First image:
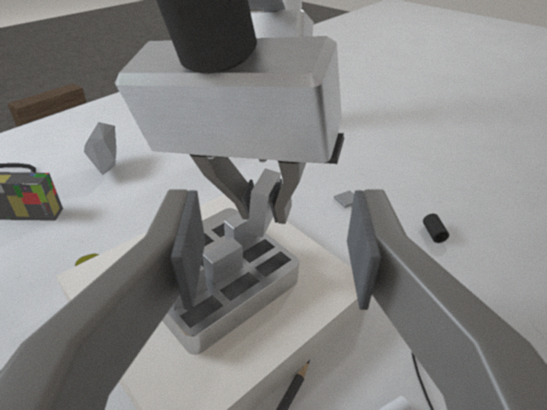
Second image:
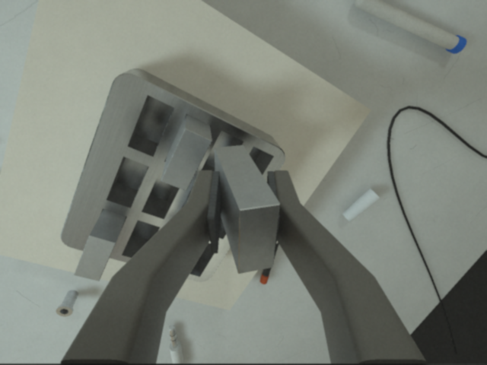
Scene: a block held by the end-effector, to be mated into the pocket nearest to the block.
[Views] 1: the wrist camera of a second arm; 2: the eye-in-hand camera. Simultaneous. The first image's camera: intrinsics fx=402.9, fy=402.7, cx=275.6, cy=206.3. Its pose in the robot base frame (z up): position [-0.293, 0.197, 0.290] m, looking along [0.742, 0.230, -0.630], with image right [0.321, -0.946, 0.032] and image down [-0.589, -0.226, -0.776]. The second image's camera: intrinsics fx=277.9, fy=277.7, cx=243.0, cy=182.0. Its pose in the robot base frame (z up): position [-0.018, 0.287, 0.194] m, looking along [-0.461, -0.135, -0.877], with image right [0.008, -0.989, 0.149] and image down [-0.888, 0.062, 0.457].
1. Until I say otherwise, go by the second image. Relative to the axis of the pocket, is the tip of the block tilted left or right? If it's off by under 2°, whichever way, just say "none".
Left
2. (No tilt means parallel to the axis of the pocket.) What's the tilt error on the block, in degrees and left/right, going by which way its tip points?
5° left
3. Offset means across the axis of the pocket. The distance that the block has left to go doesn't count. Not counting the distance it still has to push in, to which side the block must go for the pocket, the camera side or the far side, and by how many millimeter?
To the far side, 3 mm.
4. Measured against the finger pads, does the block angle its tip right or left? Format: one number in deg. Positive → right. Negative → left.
-15
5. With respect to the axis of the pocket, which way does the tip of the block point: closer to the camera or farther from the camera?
Closer
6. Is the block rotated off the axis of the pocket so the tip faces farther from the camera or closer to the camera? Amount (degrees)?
Closer, 5°
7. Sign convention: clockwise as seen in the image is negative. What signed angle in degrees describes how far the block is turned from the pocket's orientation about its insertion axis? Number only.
29
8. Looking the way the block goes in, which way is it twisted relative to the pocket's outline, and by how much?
Counterclockwise, 29°
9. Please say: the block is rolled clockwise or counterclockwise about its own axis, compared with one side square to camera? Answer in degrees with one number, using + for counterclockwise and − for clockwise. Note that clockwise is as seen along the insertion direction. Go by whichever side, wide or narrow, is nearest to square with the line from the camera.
-20
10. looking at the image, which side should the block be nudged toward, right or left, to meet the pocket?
left
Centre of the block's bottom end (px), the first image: (261, 223)
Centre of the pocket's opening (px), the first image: (257, 250)
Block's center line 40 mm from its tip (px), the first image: (266, 185)
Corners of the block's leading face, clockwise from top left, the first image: (260, 209), (274, 214), (262, 238), (247, 232)
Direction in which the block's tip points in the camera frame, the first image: [-0.11, 0.70, 0.70]
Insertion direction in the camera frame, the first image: [-0.03, 0.78, 0.63]
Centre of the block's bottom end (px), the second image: (228, 174)
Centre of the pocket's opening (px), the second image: (220, 158)
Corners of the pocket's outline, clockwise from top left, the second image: (221, 130), (243, 141), (220, 184), (198, 175)
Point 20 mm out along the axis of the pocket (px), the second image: (224, 174)
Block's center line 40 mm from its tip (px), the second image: (254, 233)
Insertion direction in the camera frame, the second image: [-0.15, -0.46, 0.88]
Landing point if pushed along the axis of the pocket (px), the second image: (223, 152)
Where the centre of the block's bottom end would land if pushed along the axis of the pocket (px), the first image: (261, 248)
